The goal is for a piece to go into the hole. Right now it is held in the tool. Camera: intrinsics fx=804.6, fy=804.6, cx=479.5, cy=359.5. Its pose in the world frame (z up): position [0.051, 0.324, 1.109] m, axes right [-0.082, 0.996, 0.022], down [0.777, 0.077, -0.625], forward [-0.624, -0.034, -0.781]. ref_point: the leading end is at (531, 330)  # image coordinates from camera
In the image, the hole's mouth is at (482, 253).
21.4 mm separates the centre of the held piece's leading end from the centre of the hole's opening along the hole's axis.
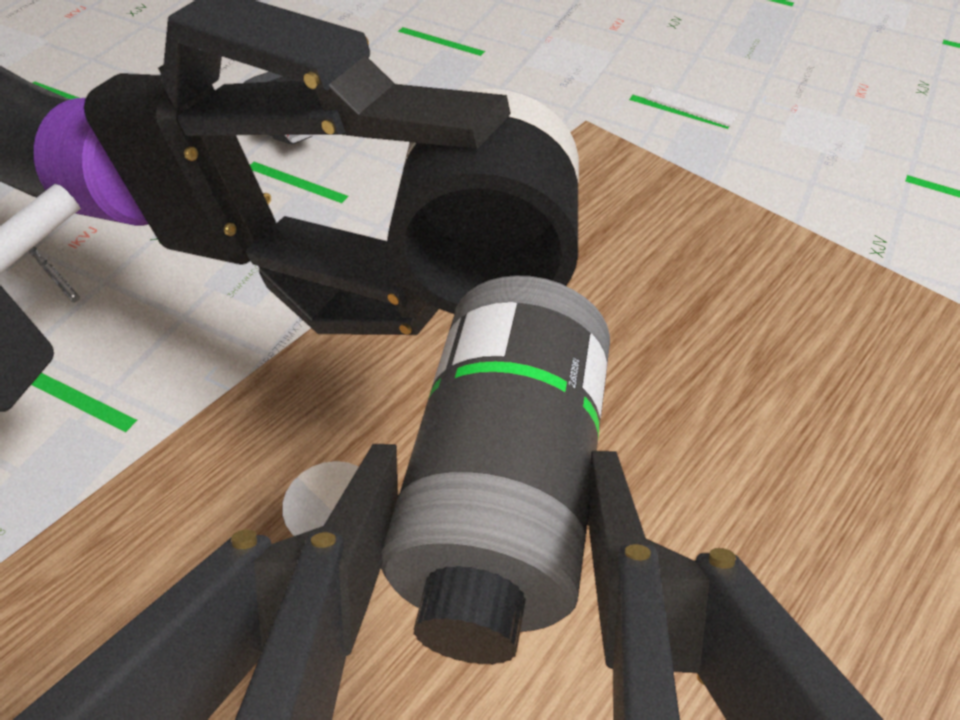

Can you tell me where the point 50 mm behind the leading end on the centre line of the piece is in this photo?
(501, 472)

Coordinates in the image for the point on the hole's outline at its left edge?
(403, 246)

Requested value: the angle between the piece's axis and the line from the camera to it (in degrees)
46.9°

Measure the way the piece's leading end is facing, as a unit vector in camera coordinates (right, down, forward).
[0.19, -0.74, 0.65]

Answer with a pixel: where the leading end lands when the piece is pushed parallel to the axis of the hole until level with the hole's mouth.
(533, 279)

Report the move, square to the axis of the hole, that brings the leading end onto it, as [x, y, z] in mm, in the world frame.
[-0.4, -16.4, 9.5]

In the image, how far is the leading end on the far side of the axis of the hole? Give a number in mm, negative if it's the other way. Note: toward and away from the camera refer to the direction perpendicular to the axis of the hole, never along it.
+9.3

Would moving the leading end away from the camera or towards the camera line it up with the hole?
towards

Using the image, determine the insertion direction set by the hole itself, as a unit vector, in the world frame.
[-1.00, 0.00, -0.04]

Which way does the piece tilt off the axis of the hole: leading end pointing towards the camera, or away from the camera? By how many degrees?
0.0°

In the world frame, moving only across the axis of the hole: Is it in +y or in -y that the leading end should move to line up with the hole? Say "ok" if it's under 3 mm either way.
-y

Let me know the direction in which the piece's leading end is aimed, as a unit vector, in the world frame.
[-0.99, 0.11, -0.04]

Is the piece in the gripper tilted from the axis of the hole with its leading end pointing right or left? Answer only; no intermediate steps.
right

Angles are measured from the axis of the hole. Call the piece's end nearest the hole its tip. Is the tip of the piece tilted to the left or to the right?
The tip is tilted to the right.

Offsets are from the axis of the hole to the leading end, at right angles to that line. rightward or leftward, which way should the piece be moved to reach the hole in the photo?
leftward

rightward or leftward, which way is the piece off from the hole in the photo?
rightward
